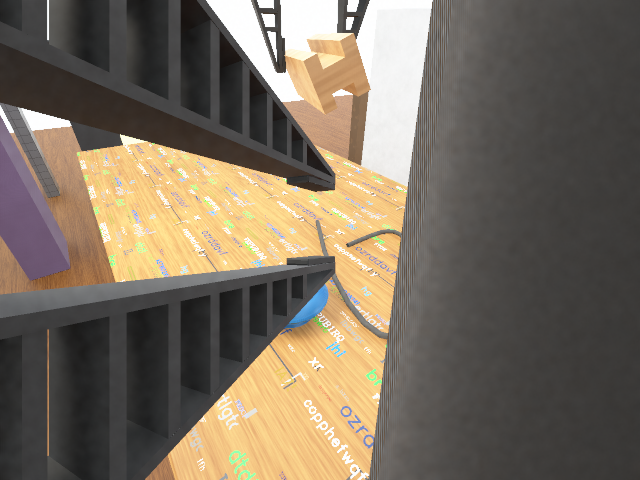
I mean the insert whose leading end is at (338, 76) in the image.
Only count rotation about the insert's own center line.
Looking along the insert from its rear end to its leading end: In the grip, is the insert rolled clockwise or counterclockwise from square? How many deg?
25° clockwise
